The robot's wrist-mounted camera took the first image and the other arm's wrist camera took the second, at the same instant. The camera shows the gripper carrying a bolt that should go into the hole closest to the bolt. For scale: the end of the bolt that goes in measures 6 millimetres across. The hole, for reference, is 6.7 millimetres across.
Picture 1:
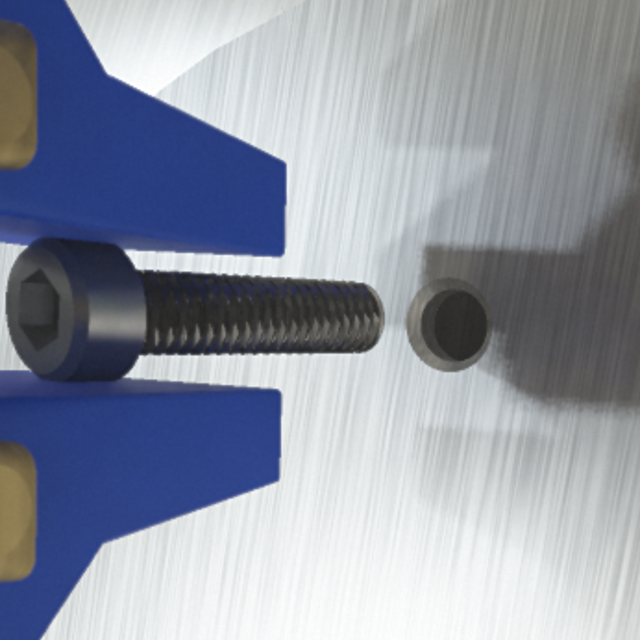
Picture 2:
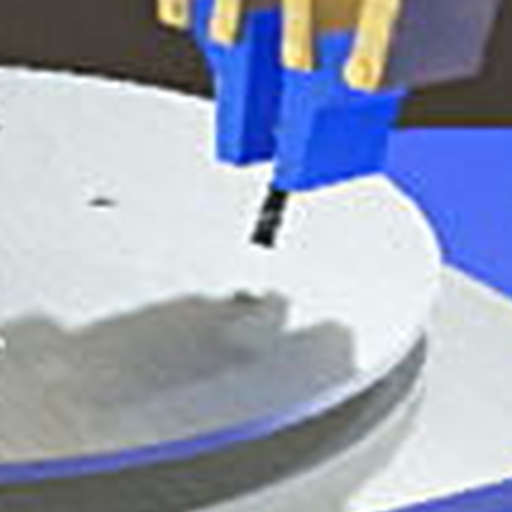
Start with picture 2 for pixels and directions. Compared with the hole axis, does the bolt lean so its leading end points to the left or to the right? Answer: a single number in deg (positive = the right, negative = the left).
-12
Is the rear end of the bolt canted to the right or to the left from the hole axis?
right
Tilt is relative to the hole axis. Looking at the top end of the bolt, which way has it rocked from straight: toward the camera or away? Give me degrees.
Away from the camera, 15°
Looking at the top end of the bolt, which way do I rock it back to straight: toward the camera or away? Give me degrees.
Toward the camera, 15°
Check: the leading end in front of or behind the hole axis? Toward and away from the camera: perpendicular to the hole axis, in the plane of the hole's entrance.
behind
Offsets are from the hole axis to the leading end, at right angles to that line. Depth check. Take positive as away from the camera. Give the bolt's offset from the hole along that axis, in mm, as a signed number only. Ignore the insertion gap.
+2.0
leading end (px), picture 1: (362, 317)
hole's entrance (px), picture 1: (449, 325)
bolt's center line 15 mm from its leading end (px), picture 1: (192, 313)
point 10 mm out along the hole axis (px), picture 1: (392, 320)
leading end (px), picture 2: (261, 246)
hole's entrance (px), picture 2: (244, 295)
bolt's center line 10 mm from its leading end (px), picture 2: (277, 197)
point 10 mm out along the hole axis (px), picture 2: (249, 247)
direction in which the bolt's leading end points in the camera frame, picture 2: [-0.27, 0.94, 0.19]
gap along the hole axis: 9.7 mm
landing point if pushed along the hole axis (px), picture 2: (256, 292)
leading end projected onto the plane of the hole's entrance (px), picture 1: (420, 322)
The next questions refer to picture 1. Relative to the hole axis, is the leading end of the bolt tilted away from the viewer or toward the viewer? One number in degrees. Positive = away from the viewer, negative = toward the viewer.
-19
